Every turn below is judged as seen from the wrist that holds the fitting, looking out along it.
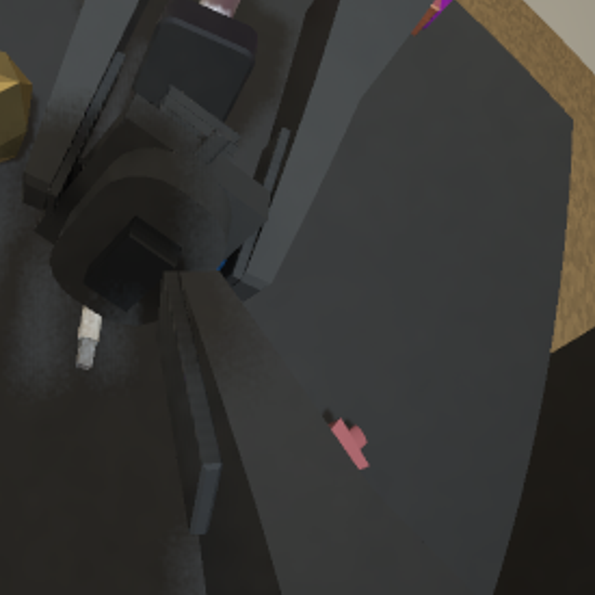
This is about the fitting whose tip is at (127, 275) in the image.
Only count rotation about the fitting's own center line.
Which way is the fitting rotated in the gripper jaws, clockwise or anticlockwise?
anticlockwise

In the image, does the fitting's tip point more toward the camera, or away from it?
toward
